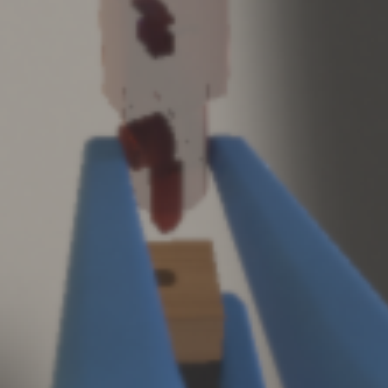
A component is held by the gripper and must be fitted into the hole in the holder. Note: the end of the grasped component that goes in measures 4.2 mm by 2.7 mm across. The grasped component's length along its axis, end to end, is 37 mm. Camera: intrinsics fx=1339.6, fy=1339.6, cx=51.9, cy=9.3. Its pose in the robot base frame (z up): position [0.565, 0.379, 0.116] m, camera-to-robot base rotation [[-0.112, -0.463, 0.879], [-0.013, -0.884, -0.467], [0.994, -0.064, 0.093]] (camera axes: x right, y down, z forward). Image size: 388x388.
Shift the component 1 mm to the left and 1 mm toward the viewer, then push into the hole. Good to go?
No. That move goes the wrong way. Swing the component's tail end 2.8 degrees to the right, pivoting on its tip. Roll it 21.9 degrees clockwise, as seen from its tail end. Move the component 1 mm to the left and 1 mm away from the viewer. Then slide it straight in.
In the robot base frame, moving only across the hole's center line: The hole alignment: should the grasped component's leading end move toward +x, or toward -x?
+x
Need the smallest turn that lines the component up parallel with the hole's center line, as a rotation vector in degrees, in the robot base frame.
[3, 0, 0]
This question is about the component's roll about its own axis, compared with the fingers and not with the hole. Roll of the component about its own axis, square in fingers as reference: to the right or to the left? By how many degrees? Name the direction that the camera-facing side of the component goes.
Unclear from this view: probably between 5.0 degrees left and 29.0 degrees right. I'd look again from closer, or from another side.
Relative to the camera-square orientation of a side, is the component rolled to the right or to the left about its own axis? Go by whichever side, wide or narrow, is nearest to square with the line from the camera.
Right
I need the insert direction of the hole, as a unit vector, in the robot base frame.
[0.11, -0.99, 0.01]
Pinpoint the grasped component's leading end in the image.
[167, 229]
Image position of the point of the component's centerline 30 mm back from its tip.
[164, 27]
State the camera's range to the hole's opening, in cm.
17.1 cm
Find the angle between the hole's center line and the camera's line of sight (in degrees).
44.6 degrees
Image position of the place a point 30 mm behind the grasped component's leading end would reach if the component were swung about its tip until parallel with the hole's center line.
[178, 25]
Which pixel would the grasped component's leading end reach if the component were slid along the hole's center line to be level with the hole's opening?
[164, 282]
